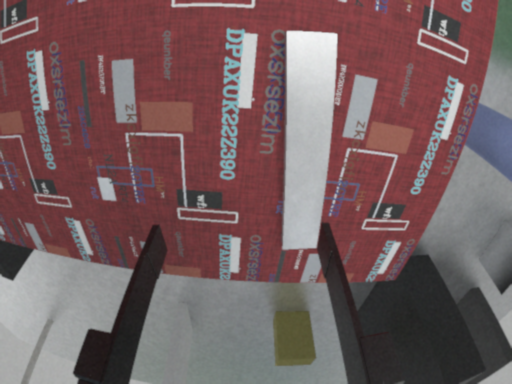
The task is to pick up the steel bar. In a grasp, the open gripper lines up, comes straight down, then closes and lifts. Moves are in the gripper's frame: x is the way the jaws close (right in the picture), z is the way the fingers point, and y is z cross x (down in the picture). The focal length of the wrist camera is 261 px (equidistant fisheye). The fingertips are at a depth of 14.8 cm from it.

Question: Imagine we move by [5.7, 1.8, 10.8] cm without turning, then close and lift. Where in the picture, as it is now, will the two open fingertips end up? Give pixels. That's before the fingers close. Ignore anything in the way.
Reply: [257, 173] and [350, 172]

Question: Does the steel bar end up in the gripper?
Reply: Yes

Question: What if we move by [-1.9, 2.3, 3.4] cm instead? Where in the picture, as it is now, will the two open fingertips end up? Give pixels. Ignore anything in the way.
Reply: [159, 228] and [281, 227]

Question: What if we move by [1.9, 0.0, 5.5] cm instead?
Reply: [207, 187] and [328, 185]

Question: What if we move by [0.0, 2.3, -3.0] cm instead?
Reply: [161, 299] and [322, 299]

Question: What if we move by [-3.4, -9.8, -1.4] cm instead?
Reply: [50, 86] and [260, 55]
